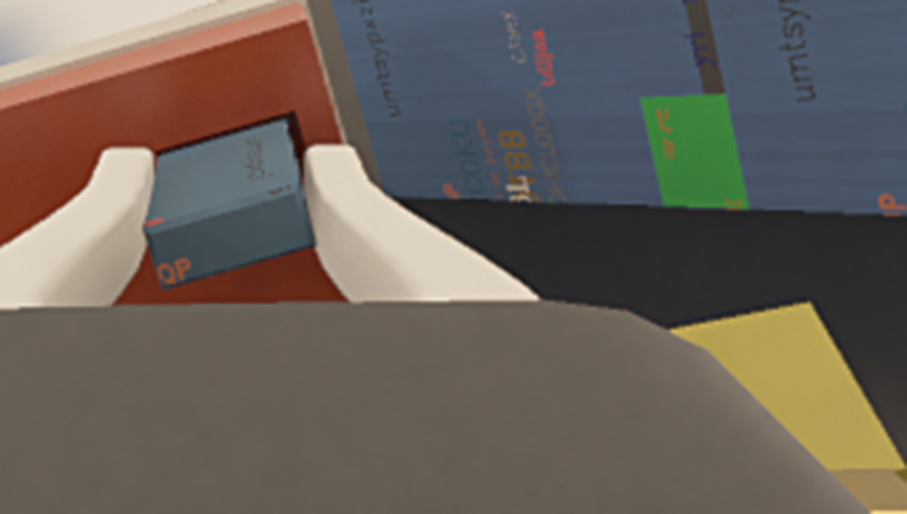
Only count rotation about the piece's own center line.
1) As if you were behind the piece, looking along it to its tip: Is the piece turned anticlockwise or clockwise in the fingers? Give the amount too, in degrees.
anticlockwise, 16.1°

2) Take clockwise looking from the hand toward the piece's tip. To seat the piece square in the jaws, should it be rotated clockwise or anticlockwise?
clockwise

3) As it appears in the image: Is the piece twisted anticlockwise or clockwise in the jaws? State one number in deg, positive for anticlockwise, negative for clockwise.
16.1

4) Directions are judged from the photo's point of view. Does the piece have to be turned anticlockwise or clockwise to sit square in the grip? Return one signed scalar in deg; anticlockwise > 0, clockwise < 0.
-16.1
